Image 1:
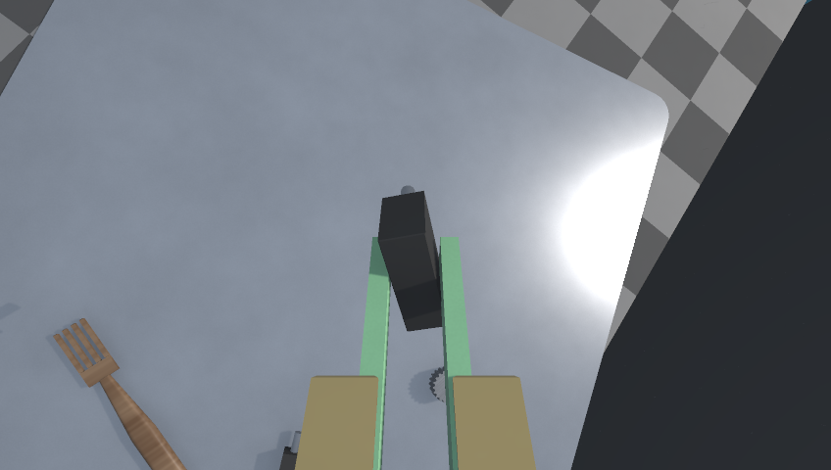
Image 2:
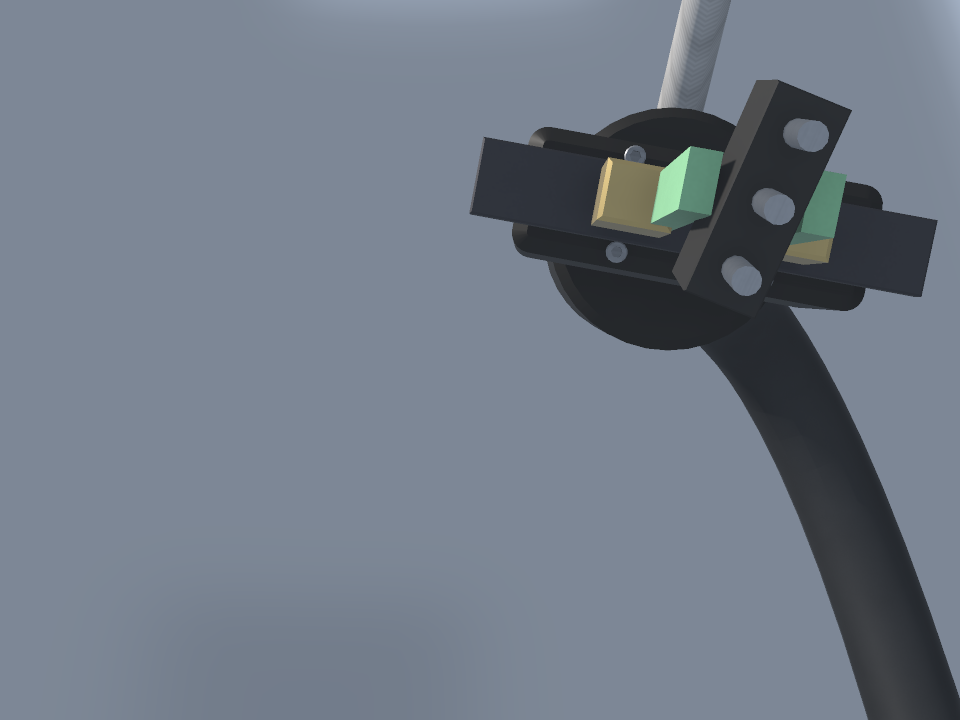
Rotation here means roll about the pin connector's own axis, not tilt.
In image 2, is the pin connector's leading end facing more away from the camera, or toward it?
Toward

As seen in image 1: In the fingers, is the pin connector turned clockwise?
No

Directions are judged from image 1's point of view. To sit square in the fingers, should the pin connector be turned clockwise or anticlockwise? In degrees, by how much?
11.6° clockwise
